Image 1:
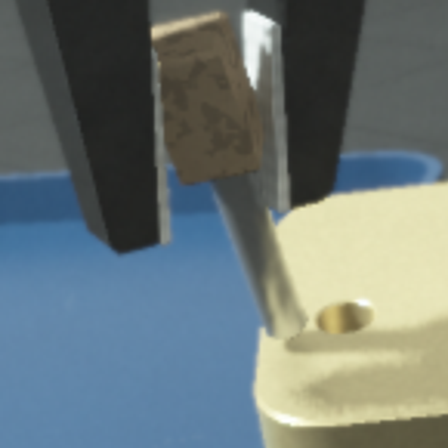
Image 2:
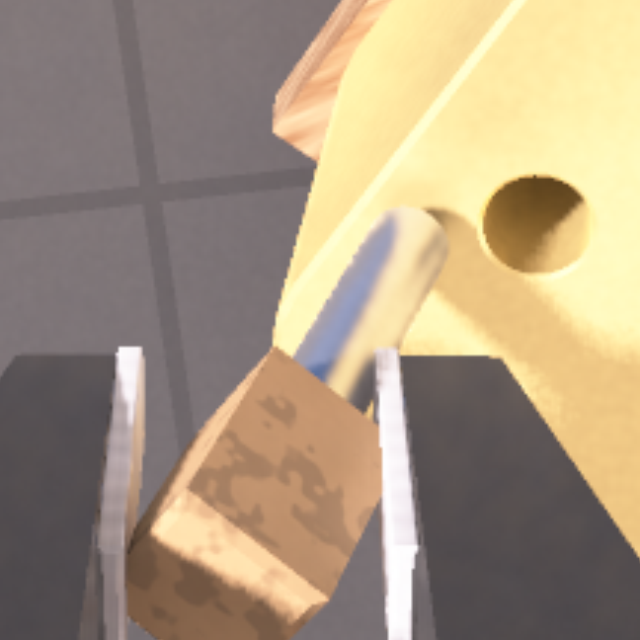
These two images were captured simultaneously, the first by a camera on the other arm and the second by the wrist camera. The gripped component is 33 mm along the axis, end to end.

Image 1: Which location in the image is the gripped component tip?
x=288, y=329

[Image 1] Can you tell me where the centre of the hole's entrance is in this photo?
x=345, y=316

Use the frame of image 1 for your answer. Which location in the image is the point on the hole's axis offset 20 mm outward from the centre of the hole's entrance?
x=316, y=133

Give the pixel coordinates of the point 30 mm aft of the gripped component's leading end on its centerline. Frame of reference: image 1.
x=193, y=70

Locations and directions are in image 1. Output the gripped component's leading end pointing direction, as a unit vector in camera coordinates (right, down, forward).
[0.27, 0.81, 0.52]

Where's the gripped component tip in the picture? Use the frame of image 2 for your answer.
x=411, y=238

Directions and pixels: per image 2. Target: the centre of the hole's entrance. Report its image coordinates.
x=537, y=227

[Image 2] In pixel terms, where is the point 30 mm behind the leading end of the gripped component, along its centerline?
x=231, y=556

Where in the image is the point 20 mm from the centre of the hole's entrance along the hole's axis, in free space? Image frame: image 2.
x=521, y=418

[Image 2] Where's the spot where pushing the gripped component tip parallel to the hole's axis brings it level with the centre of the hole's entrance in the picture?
x=414, y=226

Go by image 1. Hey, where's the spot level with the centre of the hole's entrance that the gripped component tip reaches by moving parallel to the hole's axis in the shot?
x=290, y=342

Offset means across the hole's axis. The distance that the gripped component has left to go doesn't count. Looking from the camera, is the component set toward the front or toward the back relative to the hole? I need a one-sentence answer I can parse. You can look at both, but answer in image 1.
It is set toward the front.

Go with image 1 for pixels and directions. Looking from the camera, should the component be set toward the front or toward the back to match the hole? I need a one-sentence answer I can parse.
It should be set toward the back.

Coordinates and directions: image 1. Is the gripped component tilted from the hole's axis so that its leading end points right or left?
Right

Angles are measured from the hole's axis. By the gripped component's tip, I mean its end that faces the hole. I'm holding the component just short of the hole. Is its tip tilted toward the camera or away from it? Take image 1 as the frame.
Away from the camera.

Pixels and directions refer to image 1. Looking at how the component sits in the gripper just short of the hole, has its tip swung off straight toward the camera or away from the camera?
Its tip has swung 6° away from the camera.

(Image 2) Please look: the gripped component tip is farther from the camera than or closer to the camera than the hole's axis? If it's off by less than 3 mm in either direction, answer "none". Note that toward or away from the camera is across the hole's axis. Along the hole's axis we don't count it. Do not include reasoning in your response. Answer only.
none

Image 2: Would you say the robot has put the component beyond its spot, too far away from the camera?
Yes

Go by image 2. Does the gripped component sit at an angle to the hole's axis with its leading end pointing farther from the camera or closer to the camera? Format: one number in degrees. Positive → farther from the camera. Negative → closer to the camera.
-3

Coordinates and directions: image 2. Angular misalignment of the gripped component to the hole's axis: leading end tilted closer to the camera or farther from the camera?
Closer
